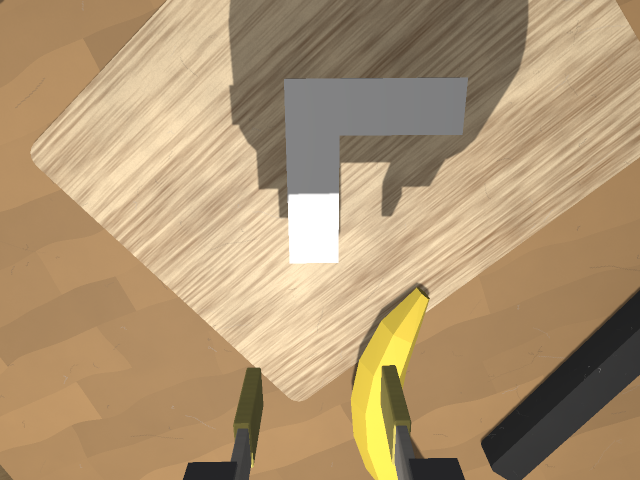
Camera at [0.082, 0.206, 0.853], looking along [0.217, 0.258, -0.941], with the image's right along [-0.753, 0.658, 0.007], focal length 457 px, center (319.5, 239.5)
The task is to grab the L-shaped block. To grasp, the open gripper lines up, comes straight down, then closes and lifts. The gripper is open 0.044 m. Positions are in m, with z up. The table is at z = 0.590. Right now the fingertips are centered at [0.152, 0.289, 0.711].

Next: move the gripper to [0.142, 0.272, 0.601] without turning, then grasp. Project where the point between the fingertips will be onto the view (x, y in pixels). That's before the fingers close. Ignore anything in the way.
[313, 238]

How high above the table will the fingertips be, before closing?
0.011 m

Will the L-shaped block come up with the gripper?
Yes.

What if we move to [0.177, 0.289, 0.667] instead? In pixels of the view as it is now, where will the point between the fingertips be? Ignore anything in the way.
[281, 354]

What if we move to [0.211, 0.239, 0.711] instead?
[114, 388]

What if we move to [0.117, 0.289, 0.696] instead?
[390, 309]
